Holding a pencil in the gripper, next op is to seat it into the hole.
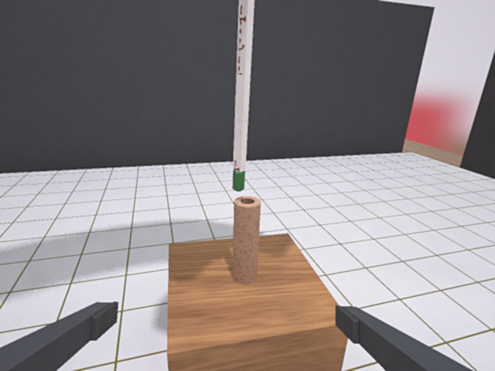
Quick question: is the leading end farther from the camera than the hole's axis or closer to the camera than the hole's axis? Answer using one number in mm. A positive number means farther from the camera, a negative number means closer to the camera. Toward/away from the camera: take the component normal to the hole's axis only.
3.6

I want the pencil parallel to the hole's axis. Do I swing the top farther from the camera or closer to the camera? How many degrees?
3.6° farther

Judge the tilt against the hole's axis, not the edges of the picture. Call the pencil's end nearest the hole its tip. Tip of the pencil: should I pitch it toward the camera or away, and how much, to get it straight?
Toward, 3.6°

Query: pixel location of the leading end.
[238, 189]

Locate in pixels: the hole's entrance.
[247, 201]

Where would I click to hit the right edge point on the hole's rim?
[254, 201]

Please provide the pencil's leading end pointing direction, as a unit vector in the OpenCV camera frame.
[-0.05, 0.91, 0.41]

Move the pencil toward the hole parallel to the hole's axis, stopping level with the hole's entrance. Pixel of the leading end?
[238, 198]

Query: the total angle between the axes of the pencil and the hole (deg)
3.7
